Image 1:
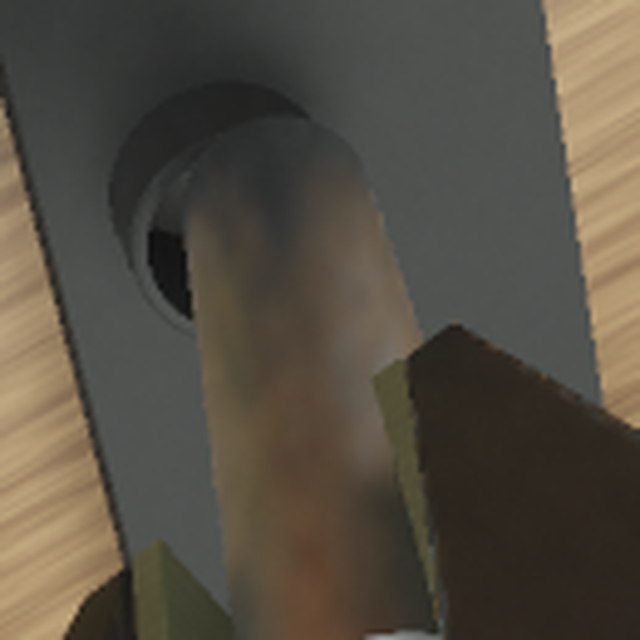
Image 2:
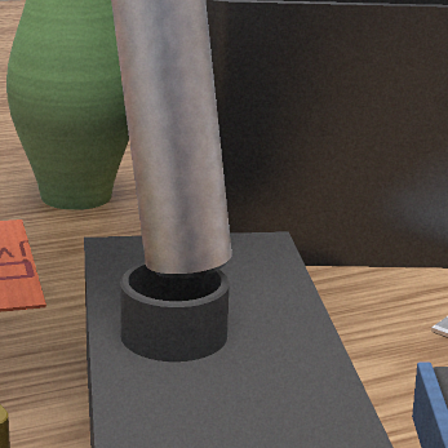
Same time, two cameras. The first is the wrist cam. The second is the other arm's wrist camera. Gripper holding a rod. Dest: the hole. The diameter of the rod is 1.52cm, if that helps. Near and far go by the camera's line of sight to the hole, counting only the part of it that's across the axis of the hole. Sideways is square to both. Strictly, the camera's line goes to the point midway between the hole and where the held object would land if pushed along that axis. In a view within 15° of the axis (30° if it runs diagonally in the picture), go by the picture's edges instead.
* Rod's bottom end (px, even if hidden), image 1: [276, 204]
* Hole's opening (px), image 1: [245, 240]
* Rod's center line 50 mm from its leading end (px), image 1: [329, 441]
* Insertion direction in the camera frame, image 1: [-0.14, -0.50, 0.85]
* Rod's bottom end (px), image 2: [189, 265]
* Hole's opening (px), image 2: [174, 279]
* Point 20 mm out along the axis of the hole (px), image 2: [176, 170]
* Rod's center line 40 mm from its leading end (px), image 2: [162, 35]
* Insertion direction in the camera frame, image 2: [-0.03, 0.91, 0.41]
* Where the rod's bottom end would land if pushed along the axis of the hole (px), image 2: [189, 272]
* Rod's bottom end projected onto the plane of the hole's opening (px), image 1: [273, 198]
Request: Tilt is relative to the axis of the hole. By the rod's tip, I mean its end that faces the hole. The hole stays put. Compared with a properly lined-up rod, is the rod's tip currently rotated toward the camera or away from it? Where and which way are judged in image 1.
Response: The tip is rotated 9° away from the camera.
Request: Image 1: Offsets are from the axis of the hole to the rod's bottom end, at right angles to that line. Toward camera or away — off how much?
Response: 2.2 mm toward the camera.
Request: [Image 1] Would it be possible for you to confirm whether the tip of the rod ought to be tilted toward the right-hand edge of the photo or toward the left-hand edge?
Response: It ought to be tilted toward the left-hand edge.
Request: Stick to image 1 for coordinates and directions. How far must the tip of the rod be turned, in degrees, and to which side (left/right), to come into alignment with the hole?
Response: 5 degrees, left
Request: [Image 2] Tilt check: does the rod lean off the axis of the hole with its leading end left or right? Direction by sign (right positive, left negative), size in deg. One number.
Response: 7
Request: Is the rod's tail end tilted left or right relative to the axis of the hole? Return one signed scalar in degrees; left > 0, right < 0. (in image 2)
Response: 7
